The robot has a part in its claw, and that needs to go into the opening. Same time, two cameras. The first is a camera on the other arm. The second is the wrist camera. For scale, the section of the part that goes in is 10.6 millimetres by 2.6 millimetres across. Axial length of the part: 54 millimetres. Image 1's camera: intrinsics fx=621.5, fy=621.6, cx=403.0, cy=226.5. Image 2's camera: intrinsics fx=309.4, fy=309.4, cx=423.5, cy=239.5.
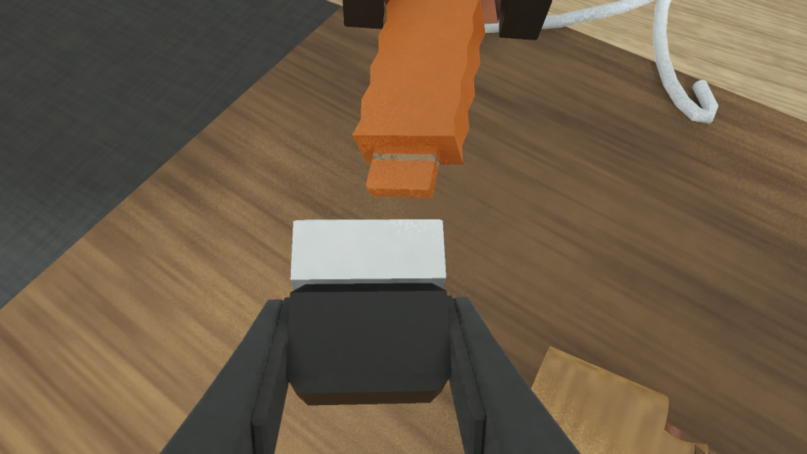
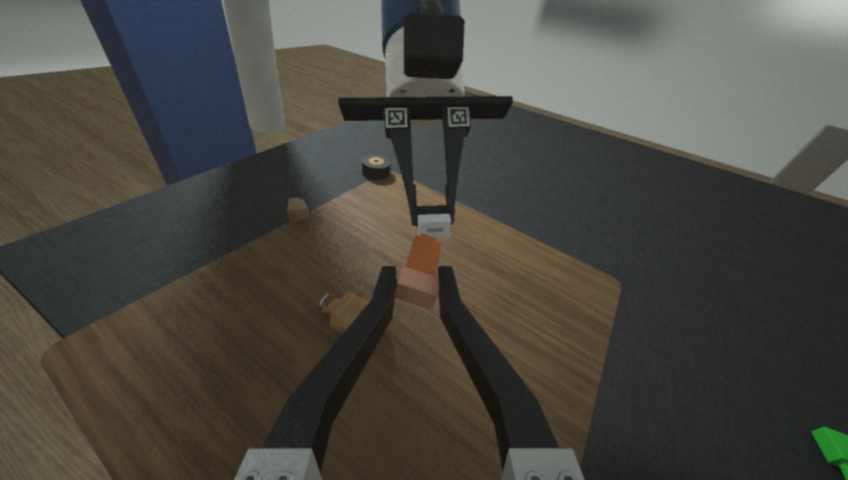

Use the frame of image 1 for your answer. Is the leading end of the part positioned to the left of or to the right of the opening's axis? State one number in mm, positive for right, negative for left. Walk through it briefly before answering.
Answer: Leading end at (398, 193), opening at (368, 237)
Gap along the axis ≈ 7.7 mm
Pushed straight in, it lands at (400, 237)
Its miss has a component of 31.5 px right
Scale that way ≈ 6.55 px/mm
Offset = 31.5 / 6.55 = 4.8 mm
So: 4.8
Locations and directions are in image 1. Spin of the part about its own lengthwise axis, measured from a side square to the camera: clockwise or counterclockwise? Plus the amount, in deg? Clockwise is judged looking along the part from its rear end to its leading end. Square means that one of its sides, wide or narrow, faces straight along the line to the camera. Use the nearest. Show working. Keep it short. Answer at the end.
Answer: Across its leading end, its midline runs from (369, 192) to (429, 194)
Square to the camera, that would run from (367, 186) to (429, 199)
So it's rolled about 21° clockwise
So: Clockwise, 21 degrees
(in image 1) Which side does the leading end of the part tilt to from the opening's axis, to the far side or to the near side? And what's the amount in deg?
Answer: Near side, 1 degree
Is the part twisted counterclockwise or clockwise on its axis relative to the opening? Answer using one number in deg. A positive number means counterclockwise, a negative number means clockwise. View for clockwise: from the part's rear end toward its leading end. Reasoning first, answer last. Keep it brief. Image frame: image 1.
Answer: Across its leading end, its midline runs from (369, 192) to (429, 194)
Matched to the opening, that would run from (367, 187) to (430, 198)
So it's rolled about 17° clockwise
So: -17
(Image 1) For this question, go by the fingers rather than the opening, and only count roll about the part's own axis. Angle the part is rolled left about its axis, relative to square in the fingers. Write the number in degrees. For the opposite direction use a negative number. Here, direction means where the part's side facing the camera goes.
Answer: 18
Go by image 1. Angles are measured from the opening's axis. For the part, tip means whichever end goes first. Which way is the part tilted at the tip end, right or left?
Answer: Left
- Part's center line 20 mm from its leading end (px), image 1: (420, 92)
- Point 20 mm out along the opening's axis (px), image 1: (368, 127)
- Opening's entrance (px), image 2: (434, 230)
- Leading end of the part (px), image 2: (428, 236)
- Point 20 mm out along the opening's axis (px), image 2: (438, 247)
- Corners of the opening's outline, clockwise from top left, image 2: (426, 228), (442, 228), (442, 231), (426, 232)
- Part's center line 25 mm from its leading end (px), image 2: (422, 261)
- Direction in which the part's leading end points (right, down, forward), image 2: [0.14, -0.56, 0.82]
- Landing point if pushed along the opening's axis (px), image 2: (427, 230)
